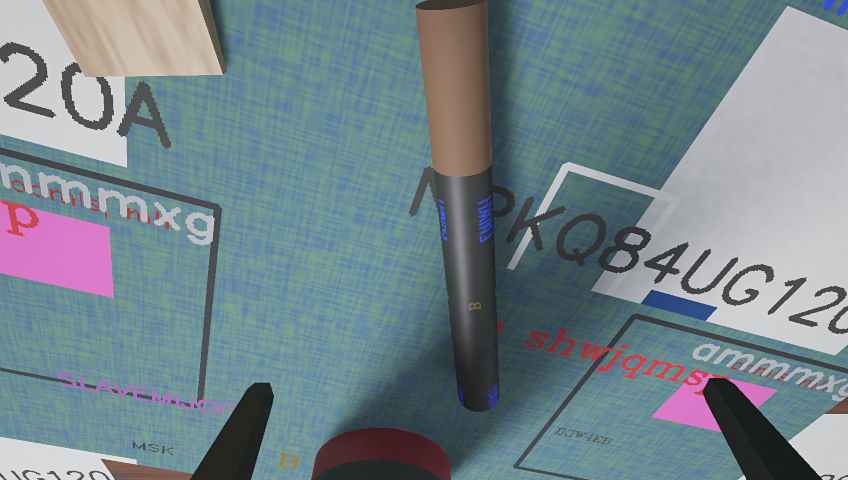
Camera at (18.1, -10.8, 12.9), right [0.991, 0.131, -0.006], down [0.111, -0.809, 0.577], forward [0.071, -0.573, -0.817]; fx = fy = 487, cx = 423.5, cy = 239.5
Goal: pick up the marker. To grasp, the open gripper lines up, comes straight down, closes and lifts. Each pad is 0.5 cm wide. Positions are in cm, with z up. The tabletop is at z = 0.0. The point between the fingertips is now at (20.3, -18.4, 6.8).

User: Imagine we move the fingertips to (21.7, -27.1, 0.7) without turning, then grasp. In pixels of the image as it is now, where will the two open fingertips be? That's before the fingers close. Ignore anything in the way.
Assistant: (356, 403) and (566, 401)

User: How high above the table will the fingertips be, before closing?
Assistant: 0.7 cm

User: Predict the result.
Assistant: The fingers miss it, and close on air.

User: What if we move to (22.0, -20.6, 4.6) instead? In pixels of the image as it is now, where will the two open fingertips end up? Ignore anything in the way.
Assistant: (363, 378) and (688, 375)

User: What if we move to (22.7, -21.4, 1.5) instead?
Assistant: (392, 321) and (654, 317)
